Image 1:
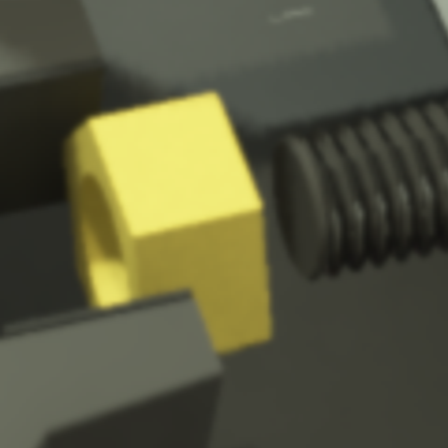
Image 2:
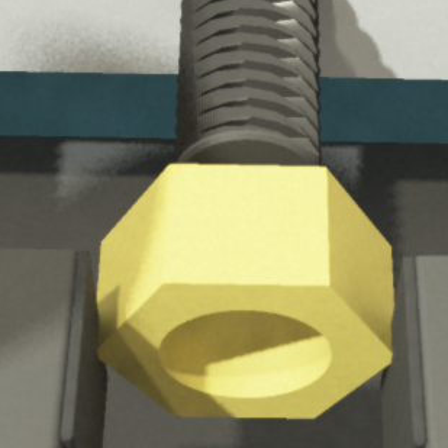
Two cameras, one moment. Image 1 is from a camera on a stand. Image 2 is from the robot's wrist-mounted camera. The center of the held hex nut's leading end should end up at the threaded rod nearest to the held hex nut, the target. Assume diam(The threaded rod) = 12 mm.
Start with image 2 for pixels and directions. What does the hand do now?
It's lined up and straight, so slide it straight on.
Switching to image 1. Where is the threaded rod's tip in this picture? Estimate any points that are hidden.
(294, 210)
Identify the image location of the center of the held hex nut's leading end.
(228, 225)
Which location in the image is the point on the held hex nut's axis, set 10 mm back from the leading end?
(106, 252)
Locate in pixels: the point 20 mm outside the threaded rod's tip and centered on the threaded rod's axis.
(52, 264)
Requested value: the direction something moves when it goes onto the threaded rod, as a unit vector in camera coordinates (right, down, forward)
[0.96, -0.23, 0.14]
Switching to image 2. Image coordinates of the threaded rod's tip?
(247, 183)
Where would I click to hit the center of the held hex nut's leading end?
(246, 241)
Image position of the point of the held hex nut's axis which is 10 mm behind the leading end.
(245, 353)
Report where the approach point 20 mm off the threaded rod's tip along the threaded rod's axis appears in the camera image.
(244, 407)
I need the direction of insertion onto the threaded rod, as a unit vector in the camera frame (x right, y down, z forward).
[0.00, -0.86, 0.51]
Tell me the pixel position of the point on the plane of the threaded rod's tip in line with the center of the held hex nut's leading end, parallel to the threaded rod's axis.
(247, 183)
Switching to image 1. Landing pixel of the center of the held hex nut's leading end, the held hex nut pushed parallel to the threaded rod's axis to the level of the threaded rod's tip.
(294, 210)
